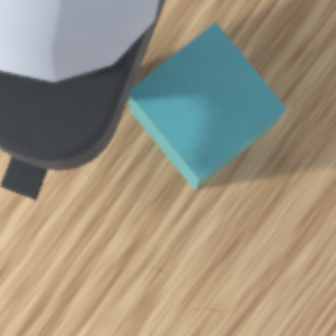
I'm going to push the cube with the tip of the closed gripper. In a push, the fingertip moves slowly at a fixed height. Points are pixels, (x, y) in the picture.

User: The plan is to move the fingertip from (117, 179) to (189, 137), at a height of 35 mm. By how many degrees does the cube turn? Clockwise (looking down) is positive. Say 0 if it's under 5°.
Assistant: -11
